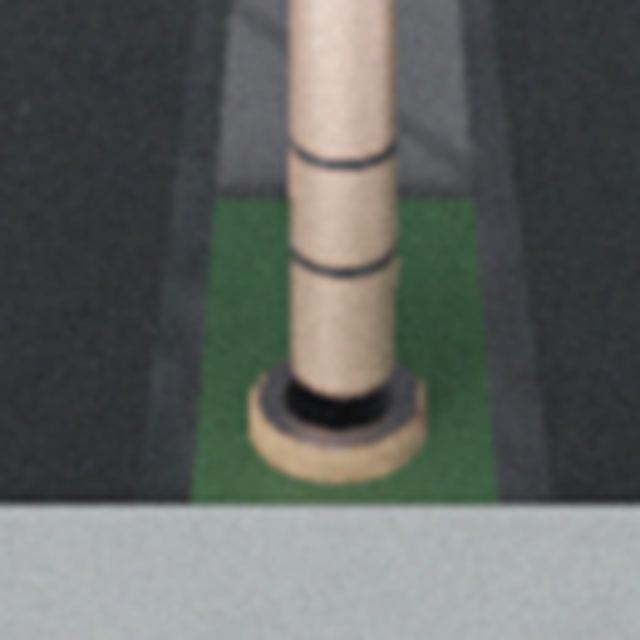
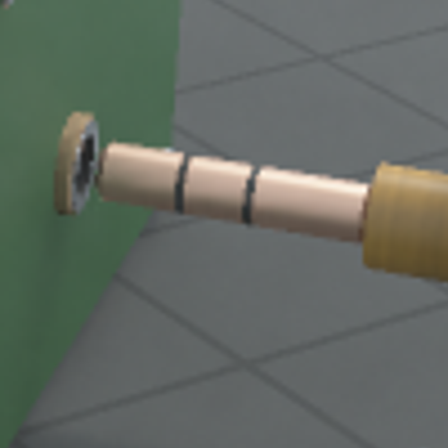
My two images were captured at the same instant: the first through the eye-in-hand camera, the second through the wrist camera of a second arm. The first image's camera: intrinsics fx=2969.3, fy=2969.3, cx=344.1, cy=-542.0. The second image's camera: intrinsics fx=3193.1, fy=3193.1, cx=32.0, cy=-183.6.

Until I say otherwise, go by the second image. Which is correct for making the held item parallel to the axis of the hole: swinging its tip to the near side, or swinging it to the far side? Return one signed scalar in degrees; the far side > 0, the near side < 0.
0
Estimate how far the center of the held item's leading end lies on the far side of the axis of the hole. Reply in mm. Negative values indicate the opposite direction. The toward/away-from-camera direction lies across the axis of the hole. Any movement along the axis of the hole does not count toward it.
0
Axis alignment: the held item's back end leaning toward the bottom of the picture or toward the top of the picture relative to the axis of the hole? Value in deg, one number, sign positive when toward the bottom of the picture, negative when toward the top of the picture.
0
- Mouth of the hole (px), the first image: (338, 397)
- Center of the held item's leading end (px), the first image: (343, 373)
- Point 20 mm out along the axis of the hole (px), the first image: (338, 119)
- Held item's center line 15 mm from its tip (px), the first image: (343, 165)
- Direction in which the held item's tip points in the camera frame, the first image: [0.00, 0.94, 0.33]
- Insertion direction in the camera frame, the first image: [0.00, 0.94, 0.33]
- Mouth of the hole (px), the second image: (84, 165)
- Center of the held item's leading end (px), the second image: (100, 169)
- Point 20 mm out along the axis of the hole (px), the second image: (265, 196)
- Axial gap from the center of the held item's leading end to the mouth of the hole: 2 mm
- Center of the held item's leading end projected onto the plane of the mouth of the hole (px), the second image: (84, 167)
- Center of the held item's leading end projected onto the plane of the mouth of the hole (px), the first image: (343, 397)
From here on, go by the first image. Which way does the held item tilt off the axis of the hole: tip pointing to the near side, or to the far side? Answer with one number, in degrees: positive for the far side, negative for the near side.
0
